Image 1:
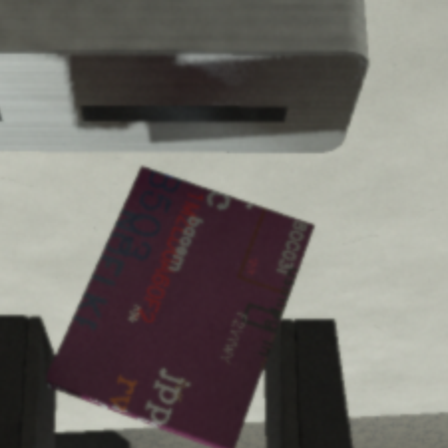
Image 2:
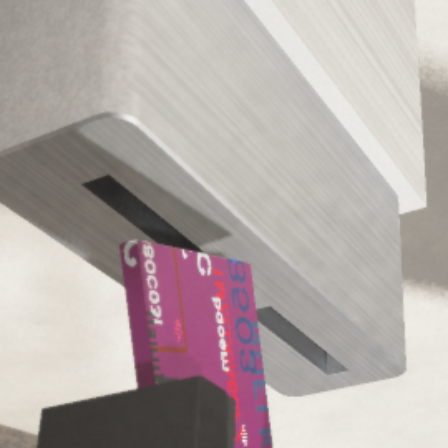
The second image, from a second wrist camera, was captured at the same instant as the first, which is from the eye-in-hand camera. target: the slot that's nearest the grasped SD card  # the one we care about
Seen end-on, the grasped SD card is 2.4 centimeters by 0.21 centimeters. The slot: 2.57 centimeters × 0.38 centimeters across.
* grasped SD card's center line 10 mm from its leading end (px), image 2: (202, 346)
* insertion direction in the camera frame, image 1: [0.00, -0.95, 0.32]
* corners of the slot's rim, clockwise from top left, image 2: (80, 184), (109, 174), (231, 274), (206, 281)
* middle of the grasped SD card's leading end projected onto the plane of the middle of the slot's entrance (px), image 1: (226, 146)
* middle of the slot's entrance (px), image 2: (162, 232)
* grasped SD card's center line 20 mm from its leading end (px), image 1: (173, 330)
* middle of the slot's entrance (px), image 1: (184, 114)
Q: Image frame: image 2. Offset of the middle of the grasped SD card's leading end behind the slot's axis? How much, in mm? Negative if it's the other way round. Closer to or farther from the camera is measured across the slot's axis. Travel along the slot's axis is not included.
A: -9.1
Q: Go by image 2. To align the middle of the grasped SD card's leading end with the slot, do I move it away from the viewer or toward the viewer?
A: away
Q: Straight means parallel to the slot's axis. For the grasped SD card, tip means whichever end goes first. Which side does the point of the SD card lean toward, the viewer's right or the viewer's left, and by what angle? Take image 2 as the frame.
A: The viewer's left, 9°
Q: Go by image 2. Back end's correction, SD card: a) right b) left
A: b
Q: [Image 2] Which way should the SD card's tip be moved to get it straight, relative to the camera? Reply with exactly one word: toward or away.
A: away
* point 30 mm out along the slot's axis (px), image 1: (183, 341)
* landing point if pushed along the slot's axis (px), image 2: (192, 191)
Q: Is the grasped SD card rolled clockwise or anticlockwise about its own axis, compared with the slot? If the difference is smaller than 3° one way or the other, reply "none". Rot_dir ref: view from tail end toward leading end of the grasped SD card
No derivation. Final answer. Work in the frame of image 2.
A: none
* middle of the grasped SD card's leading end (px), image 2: (190, 253)
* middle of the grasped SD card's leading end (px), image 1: (227, 197)
